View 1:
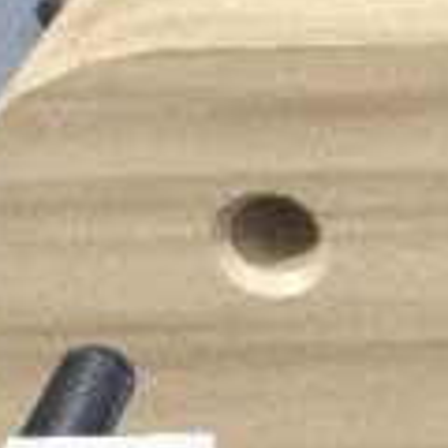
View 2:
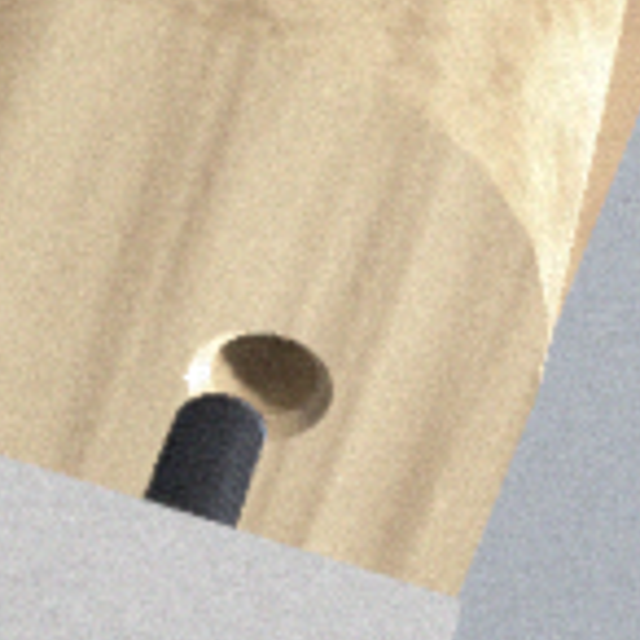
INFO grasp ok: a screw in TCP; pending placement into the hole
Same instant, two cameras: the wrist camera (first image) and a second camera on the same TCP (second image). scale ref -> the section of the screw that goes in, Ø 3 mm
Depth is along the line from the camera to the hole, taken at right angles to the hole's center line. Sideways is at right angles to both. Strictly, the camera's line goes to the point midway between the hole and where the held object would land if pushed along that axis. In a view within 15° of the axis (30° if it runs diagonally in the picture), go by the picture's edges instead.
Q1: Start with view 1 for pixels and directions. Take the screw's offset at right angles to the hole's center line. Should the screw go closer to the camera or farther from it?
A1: Closer

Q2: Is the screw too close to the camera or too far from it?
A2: Too far

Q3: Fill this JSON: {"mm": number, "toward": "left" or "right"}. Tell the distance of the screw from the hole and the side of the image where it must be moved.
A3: {"mm": 3.6, "toward": "right"}

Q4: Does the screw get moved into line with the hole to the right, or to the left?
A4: right

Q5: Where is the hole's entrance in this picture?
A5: [270, 244]

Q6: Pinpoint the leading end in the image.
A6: [98, 374]

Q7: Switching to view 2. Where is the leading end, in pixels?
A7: [220, 426]

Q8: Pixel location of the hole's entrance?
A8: [260, 385]

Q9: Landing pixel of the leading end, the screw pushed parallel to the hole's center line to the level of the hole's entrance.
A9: [272, 279]

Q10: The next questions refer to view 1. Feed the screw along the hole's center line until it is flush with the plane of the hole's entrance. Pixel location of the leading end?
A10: [157, 263]
